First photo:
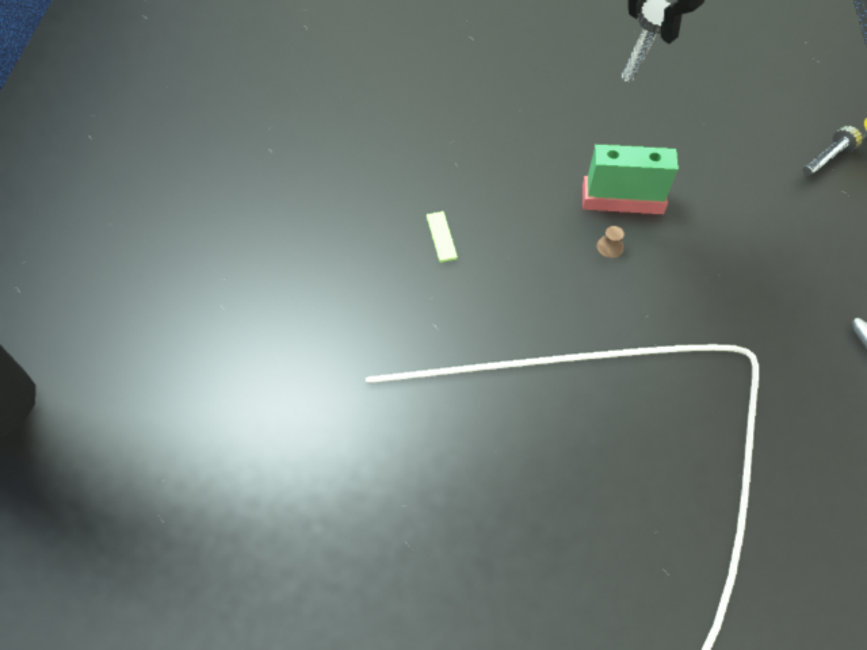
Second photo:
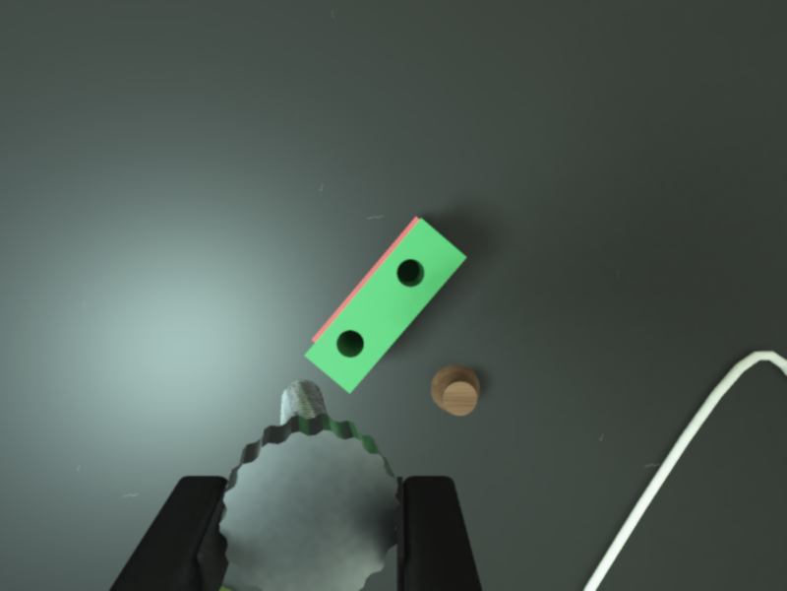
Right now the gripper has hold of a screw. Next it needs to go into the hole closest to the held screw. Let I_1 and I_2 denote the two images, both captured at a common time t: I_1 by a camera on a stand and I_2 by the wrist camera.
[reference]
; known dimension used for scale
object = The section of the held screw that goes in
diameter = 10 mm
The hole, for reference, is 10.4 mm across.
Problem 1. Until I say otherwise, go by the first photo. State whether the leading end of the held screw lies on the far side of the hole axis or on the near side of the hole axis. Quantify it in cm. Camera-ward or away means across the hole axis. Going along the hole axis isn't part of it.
0.2 cm to the far side

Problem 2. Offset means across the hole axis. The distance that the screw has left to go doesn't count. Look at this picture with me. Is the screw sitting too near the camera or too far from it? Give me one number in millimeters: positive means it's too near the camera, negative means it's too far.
-2 mm

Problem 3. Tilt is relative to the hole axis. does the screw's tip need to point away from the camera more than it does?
no

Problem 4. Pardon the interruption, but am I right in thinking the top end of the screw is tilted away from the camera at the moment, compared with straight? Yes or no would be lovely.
No

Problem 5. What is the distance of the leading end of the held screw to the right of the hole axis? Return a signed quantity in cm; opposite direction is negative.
-0.5

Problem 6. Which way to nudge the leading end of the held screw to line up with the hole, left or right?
Right

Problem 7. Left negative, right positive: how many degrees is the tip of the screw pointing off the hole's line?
-8.1°
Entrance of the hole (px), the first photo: (613,154)
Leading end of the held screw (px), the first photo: (627,77)
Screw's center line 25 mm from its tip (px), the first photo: (639,53)
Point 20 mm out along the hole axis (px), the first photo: (618,137)
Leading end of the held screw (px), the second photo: (302,399)
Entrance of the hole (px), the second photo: (350,343)
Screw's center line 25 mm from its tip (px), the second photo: (305,430)
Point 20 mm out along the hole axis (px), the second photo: (345,352)
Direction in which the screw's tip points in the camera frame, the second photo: [-0.18, -0.07, 0.98]
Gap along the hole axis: 7.9 cm
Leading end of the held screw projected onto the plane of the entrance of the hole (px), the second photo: (335,346)
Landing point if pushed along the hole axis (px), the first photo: (607,151)
